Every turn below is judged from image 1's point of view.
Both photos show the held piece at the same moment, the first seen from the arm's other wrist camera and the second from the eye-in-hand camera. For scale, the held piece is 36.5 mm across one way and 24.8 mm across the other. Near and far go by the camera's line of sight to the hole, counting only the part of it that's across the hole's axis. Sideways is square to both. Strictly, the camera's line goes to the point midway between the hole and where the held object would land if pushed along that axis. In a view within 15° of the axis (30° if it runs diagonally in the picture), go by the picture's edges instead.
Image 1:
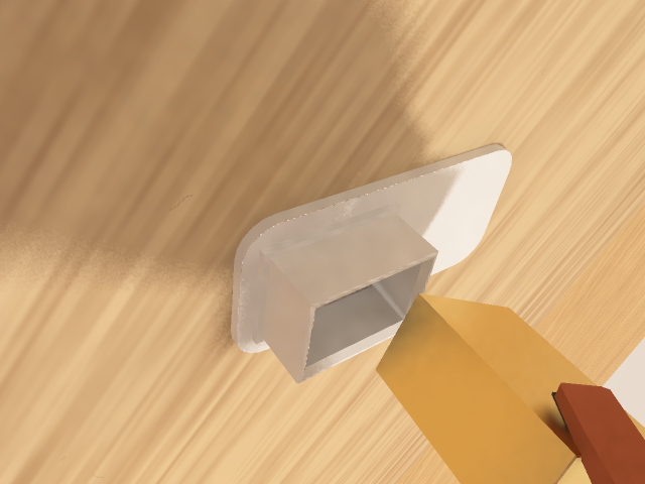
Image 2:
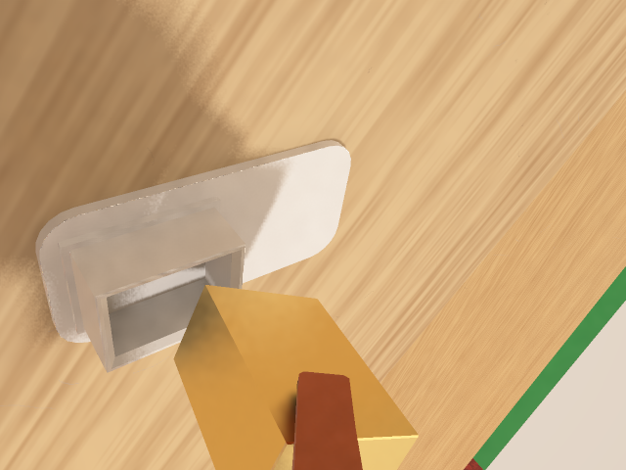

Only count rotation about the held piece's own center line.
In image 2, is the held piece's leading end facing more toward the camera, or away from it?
Away
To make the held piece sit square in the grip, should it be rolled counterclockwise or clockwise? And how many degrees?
19° counterclockwise
